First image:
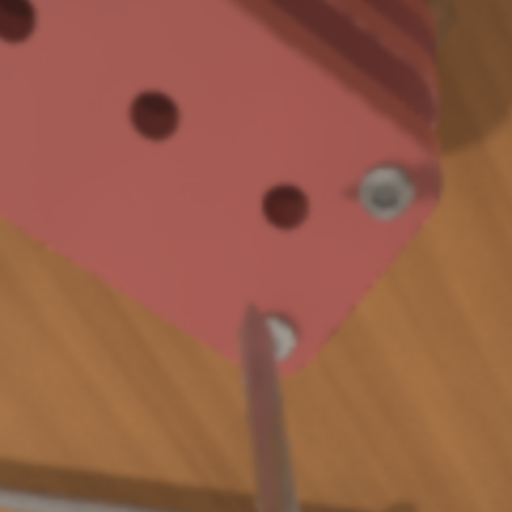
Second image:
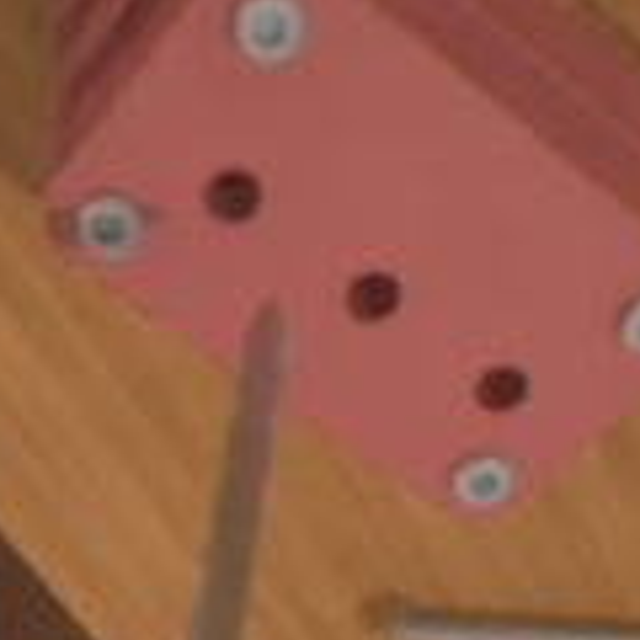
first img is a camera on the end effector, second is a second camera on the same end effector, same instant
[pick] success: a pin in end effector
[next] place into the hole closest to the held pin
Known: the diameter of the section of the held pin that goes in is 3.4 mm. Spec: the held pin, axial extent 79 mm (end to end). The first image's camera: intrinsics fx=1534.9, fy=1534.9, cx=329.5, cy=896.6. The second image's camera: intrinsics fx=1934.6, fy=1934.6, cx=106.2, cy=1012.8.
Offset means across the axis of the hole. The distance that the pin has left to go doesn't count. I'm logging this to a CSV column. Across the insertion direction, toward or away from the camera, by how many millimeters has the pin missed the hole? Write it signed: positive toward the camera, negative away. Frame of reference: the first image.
-1.1
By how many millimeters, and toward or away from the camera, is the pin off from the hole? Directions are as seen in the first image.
1.1 mm away from the camera.
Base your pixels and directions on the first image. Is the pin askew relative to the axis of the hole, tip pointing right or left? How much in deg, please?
left, 8°
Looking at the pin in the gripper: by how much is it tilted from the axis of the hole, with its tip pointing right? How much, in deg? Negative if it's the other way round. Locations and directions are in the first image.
-8
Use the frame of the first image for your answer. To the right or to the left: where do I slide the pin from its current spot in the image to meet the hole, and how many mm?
To the right, 2.6 mm
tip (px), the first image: (250, 303)
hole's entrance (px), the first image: (285, 207)
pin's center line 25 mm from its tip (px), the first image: (274, 480)
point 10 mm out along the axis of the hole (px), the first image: (282, 263)
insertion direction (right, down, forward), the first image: [0.02, -0.80, 0.60]
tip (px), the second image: (273, 299)
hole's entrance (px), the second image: (232, 197)
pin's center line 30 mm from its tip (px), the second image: (231, 546)
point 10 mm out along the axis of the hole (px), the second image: (235, 268)
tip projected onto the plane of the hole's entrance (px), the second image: (267, 187)
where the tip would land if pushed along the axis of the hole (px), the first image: (258, 215)
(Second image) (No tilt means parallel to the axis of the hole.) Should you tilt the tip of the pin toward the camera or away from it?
toward
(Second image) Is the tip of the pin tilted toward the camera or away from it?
away
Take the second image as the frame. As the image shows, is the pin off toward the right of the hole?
Yes
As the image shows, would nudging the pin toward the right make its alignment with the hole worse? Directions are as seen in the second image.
Yes
